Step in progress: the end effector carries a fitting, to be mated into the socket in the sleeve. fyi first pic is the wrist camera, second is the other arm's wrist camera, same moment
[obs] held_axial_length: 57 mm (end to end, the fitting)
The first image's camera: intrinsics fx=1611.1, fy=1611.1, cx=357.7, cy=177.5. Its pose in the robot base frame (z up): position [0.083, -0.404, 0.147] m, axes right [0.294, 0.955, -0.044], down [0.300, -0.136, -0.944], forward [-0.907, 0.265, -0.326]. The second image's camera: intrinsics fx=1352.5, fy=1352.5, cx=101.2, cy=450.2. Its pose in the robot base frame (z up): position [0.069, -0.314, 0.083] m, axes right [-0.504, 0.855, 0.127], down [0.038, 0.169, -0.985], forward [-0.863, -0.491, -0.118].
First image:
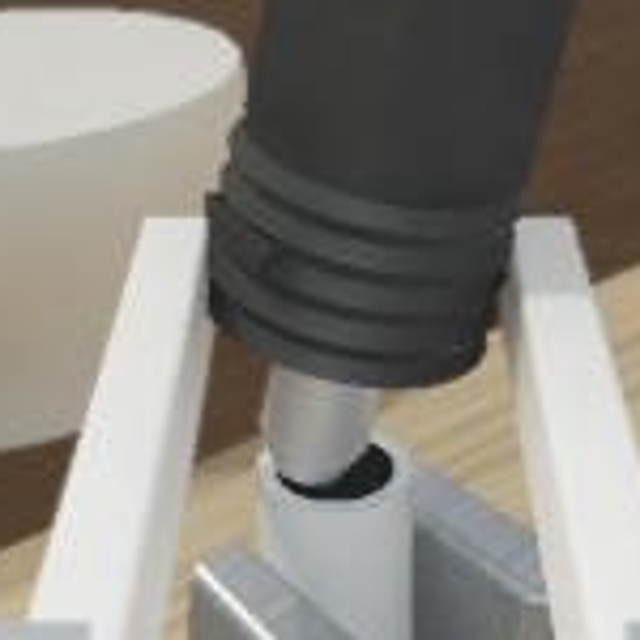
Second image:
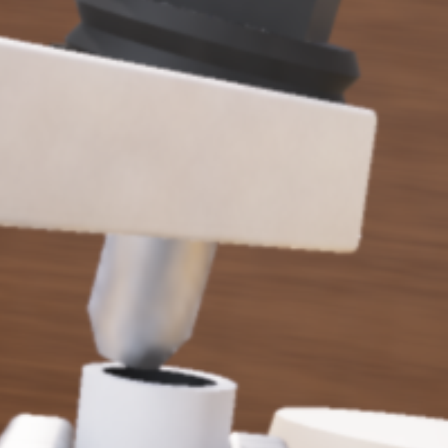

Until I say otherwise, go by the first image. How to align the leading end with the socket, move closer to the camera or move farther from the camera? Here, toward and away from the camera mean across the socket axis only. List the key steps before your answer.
The first image: leading end at (306,465), socket at (335,467)
The second image: leading end at (129,357), socket at (159,376)
Let g be the gap along the axis, d the offset away from the first image's camera, and s the offset to the right in the first image
s ≈ -2.5 mm
In the first image it looks 0.3 mm out along the axis: 0.84 g + 0.54 d + 0.01 s = 0.3
In the second image it looks -2.9 mm across the axis (right is positive): 0.69 d + 0.73 s = -2.9
Solving: g = 1.4 mm, d = -1.6 mm
Final answer: farther
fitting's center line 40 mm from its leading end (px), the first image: (408,40)
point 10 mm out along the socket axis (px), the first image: (334,369)
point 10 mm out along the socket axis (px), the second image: (172,266)
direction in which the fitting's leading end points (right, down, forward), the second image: [-0.25, 0.91, 0.34]
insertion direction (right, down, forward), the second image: [-0.11, 0.98, 0.19]
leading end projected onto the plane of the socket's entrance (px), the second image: (127,371)
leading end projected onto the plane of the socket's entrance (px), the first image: (306,478)
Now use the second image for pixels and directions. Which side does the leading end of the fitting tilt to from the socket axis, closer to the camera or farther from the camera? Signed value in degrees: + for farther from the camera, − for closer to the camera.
9
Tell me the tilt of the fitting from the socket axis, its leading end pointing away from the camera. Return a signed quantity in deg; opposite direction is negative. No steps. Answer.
9
